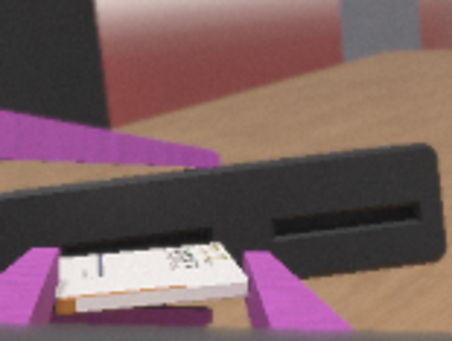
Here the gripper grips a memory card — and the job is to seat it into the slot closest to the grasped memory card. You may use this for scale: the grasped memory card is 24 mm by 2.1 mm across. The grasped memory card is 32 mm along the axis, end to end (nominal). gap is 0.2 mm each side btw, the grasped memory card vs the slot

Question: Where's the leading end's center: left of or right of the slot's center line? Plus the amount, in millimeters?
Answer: right, 0.1 mm
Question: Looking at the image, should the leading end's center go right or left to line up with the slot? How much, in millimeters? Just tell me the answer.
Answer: left, 0.1 mm
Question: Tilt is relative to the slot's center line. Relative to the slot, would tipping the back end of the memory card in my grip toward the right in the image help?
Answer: No
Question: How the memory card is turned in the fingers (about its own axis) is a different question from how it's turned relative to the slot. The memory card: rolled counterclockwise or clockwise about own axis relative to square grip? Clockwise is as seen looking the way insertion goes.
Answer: counterclockwise
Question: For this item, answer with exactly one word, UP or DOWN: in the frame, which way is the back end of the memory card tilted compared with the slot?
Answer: DOWN
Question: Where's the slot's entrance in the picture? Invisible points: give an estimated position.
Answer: (137, 246)
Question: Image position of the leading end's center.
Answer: (140, 257)
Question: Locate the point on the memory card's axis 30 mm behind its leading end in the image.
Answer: (152, 294)
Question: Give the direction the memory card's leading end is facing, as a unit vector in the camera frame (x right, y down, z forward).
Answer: [-0.08, -0.13, 0.99]
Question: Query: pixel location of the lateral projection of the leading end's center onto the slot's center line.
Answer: (140, 257)
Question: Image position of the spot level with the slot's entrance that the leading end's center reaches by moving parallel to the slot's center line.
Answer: (138, 246)
